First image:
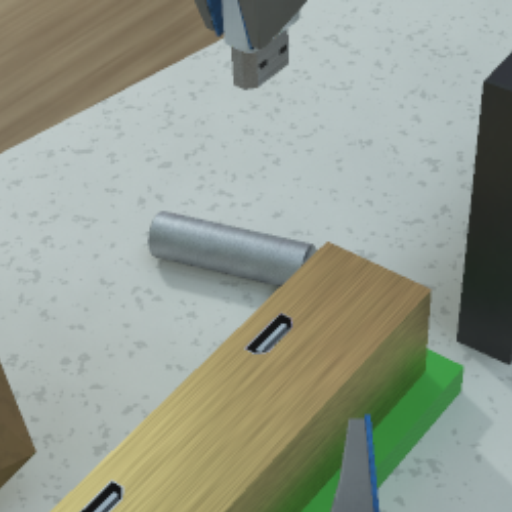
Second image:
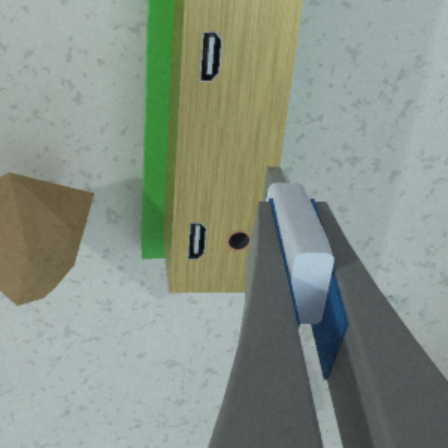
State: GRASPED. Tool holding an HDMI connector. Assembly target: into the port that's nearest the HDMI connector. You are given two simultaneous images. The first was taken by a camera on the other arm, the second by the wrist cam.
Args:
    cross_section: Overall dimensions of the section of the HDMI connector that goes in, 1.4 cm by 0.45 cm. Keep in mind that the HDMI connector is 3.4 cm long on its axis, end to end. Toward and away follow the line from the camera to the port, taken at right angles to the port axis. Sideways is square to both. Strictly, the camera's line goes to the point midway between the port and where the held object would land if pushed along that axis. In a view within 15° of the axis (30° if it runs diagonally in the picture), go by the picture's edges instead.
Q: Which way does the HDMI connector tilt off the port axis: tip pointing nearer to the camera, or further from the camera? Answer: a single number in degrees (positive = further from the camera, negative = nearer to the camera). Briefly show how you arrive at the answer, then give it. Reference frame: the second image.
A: Tip at [273, 195]
30 mm back along its center line: [303, 275]
If it were straight, that would be at [303, 280]
The difference has a component of 4.5 px nearer to the camera
At about 4.27 px/mm, that's 4.5 / 4.27 = 1.1 mm
Its rear end leans asin(1.1 / 30) = 2° that way, so its tip points further from the camera
So: 2
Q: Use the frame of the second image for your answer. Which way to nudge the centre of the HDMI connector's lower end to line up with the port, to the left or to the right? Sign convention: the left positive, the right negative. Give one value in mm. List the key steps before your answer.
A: Tip at [273, 195], port at [211, 56]
Gap along the axis ≈ 77.1 mm
Pushed straight in, it lands at [224, 57]
Its miss has a component of 12.9 px to the right
Scale that way ≈ 3.52 px/mm
Offset = 12.9 / 3.52 = 3.7 mm
So: 3.7
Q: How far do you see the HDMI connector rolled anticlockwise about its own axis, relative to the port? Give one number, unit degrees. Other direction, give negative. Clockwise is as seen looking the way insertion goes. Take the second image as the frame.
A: -1
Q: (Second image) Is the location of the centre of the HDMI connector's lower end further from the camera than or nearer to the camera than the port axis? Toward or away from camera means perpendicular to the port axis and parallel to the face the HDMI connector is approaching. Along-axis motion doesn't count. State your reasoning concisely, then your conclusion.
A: The second image: tip at [273, 195], port at [211, 56]
The first image: tip at [264, 73], port at [271, 335]
Let g be the gap along the axis, d the offset away from the second image's camera, and s the offset to the right in the second image
s ≈ 3.7 mm
In the second image it looks 31.7 mm out along the axis: 0.39 g + 0.92 d - 0.02 s = 31.7
In the first image it looks 51.3 mm out along the axis: 0.69 g - 0.68 d - 0.24 s = 51.3
Solving: g = 77.4 mm, d = 1.7 mm
So: further
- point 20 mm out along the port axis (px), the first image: [266, 276]
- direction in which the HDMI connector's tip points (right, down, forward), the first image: [0.05, 0.61, 0.79]
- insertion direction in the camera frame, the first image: [0.07, 0.59, 0.81]
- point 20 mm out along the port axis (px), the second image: [219, 84]
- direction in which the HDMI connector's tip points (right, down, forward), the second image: [0.00, -0.55, 0.84]
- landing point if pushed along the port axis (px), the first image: [283, 342]
